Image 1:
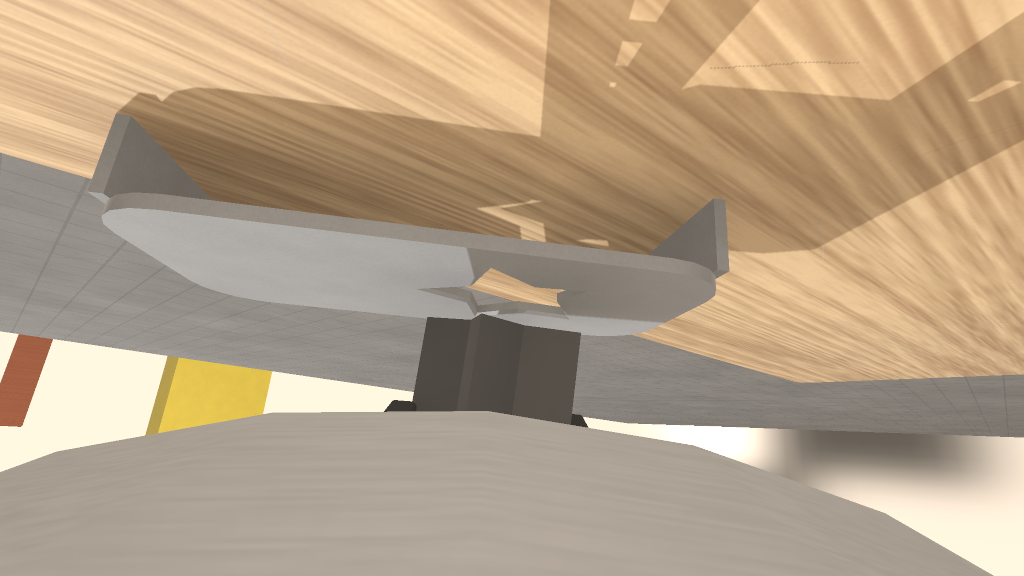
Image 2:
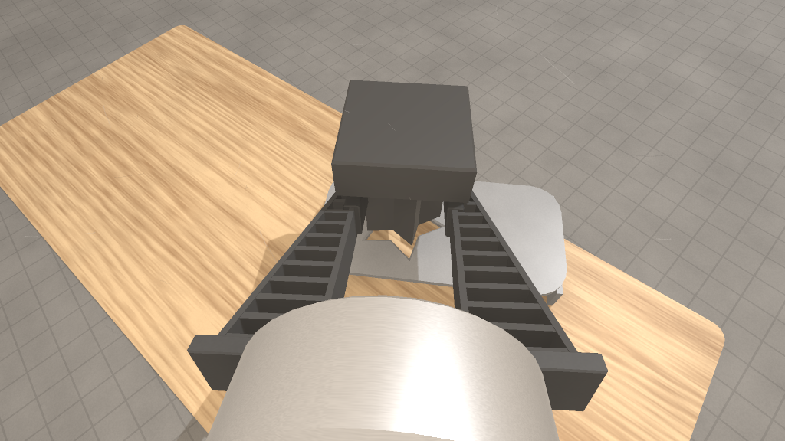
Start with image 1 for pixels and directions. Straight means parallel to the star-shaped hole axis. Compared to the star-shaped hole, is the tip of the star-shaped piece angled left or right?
Right.

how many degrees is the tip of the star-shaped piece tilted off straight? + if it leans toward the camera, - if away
+5.3°

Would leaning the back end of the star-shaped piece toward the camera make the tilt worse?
No
